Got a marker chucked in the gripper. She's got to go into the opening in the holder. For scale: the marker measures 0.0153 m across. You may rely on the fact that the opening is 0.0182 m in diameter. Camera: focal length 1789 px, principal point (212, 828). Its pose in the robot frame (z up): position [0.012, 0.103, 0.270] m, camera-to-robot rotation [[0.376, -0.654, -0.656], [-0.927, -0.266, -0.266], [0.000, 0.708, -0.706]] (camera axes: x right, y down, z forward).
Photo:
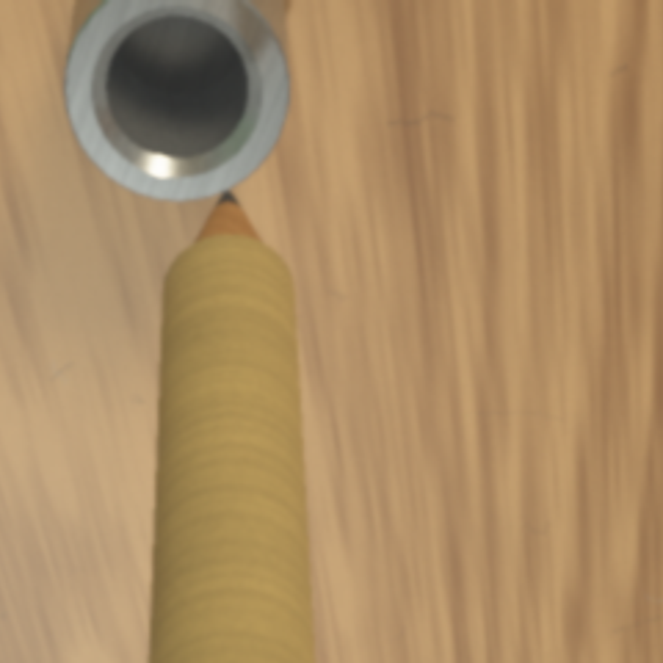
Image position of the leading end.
(227, 196)
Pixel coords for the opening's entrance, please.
(177, 94)
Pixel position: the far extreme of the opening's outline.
(177, 164)
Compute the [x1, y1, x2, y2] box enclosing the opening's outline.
[105, 20, 249, 164]
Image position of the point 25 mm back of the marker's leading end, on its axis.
(228, 306)
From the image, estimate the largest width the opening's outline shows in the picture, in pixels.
145
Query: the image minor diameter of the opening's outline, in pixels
142
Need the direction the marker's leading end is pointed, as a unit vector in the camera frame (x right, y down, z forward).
[0.00, -0.74, 0.68]
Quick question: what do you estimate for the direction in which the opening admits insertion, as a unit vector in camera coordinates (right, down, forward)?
[0.00, -0.71, 0.71]
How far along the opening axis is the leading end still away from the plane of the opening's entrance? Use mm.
13 mm
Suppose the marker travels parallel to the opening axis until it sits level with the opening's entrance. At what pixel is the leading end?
(227, 150)
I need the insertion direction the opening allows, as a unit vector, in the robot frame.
[0.00, 0.00, -1.00]
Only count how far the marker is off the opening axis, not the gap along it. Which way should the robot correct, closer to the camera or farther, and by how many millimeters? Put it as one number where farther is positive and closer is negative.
-7 mm
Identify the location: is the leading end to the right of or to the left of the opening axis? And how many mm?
6 mm right
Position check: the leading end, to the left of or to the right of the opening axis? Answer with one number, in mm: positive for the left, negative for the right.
-6
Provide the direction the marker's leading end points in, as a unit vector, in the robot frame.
[0.04, 0.01, -1.00]
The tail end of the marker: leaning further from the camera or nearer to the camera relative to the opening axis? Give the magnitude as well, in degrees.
2° further
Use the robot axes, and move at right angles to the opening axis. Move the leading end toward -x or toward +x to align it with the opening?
+x
